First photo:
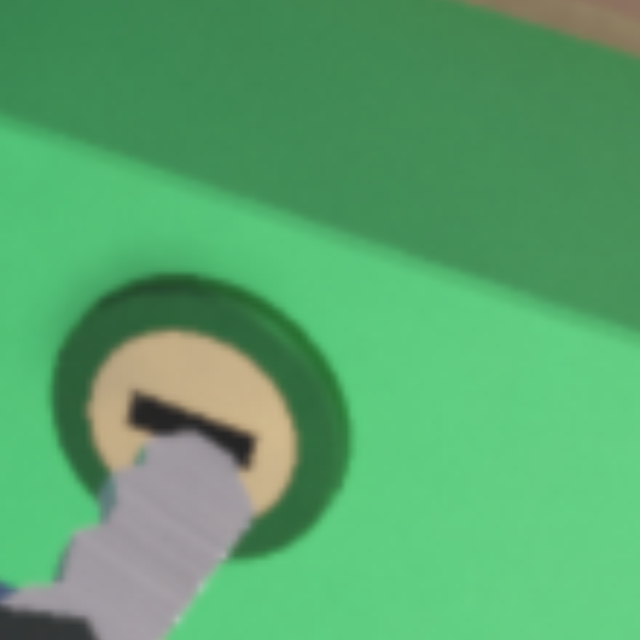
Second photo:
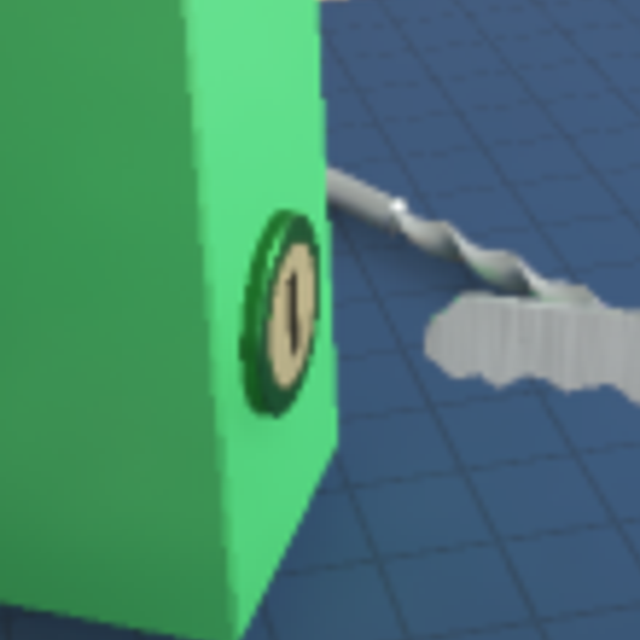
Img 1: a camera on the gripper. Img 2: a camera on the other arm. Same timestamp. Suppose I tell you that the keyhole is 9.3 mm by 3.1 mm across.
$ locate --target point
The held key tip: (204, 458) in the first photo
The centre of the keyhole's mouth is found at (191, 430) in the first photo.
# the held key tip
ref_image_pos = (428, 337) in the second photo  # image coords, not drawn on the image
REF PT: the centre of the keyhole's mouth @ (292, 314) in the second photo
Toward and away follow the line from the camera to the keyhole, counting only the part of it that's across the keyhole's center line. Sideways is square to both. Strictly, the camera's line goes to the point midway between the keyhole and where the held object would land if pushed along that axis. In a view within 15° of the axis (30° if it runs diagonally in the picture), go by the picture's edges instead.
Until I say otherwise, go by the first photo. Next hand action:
Tilt the held key's back end 2° nearer to the camera, pivoting on its leading end. Roll it 16° anticlockwise, as seen from its back end. Move the held key 0.18 cm to the left and 1.16 cm further from the camera. Then slide it straight in.
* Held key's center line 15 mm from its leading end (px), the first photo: (99, 594)
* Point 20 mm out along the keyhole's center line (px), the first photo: (69, 582)
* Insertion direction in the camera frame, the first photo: [0.49, -0.31, 0.82]
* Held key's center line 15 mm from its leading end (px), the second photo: (589, 356)
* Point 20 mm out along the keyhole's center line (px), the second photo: (484, 339)
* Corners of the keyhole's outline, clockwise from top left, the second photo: (294, 268), (299, 345), (290, 361), (285, 282)
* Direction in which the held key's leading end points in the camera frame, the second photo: [-0.95, -0.07, 0.32]
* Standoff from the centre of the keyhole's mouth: 1.69 cm
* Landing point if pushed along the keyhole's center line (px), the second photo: (259, 315)
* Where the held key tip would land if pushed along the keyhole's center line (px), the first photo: (300, 333)
